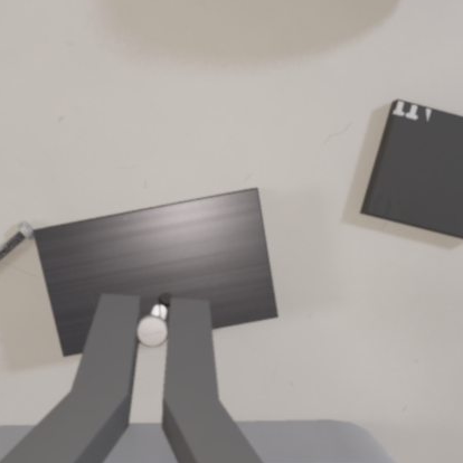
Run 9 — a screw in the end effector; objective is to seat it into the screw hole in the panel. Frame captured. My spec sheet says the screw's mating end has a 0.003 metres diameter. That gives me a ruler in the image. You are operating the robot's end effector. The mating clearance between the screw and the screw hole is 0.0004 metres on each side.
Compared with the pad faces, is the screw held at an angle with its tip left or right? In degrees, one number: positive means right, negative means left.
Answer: 1

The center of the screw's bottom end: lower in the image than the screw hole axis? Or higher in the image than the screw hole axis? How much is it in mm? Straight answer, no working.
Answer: 2 mm higher

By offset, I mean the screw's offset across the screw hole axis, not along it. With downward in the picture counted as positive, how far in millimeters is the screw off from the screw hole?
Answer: -2 mm

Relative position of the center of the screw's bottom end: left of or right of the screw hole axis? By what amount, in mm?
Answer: 0 mm

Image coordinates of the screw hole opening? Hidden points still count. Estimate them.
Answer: (166, 299)

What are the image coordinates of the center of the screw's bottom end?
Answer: (159, 311)

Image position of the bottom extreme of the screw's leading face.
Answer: (159, 318)

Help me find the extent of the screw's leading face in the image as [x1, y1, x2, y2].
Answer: [152, 304, 166, 318]

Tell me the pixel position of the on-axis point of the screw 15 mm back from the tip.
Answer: (154, 325)

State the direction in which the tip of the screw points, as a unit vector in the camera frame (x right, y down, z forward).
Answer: [-0.01, -0.21, 0.98]

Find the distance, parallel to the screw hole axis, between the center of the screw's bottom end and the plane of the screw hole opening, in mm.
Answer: Can't tell exactly from nearly end-on: probably 17 to 34 mm. A look from the side would help.

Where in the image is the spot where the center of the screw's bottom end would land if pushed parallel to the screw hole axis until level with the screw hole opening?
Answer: (164, 291)

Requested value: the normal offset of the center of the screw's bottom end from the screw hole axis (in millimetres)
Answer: 2
